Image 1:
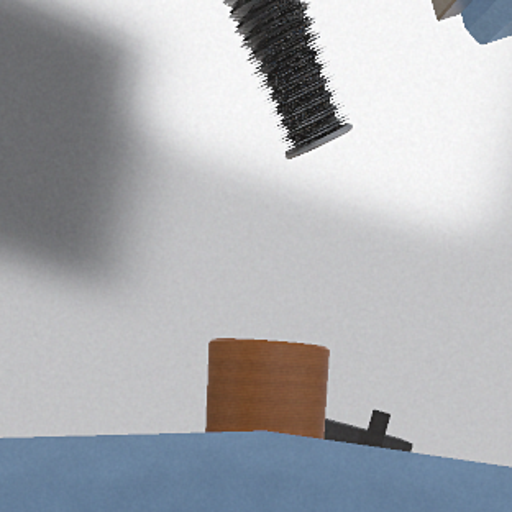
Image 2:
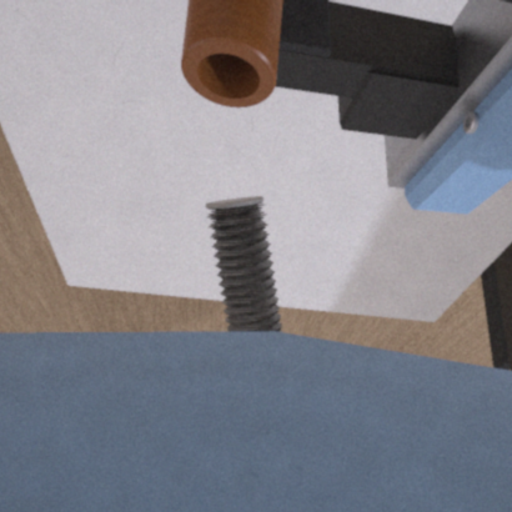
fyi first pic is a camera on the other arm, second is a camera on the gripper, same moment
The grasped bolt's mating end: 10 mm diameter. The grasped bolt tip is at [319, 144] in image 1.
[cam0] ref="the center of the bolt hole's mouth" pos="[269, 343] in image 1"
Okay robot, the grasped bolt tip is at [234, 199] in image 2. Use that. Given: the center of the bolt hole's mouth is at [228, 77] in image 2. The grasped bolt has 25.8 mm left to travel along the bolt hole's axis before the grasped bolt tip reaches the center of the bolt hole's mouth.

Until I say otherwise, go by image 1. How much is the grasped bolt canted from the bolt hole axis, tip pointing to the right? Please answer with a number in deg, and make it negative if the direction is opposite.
27

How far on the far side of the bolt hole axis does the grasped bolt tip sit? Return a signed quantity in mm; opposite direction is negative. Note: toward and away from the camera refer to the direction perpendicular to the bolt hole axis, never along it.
-2.4
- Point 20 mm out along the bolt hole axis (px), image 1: [277, 192]

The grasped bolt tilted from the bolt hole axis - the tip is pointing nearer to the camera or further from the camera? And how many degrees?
21 degrees further

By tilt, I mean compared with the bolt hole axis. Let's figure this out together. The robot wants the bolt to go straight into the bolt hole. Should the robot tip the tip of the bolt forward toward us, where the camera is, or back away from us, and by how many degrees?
Forward toward us, 21 degrees.
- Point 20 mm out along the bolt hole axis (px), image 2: [218, 179]
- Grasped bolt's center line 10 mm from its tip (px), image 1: [288, 61]

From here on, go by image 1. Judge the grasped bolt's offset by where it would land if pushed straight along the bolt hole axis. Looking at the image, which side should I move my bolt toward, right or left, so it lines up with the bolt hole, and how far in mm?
Left, 5.2 mm
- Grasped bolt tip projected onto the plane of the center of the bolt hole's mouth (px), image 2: [247, 60]
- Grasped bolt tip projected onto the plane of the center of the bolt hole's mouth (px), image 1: [307, 345]
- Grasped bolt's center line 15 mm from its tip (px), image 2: [248, 290]

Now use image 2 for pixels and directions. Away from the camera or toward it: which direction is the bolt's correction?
Away from the camera.

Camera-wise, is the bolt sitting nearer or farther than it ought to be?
nearer

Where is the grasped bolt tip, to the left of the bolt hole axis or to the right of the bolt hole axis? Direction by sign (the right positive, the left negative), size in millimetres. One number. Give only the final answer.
2.9

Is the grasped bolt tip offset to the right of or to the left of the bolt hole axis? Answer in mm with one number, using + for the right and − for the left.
2.9
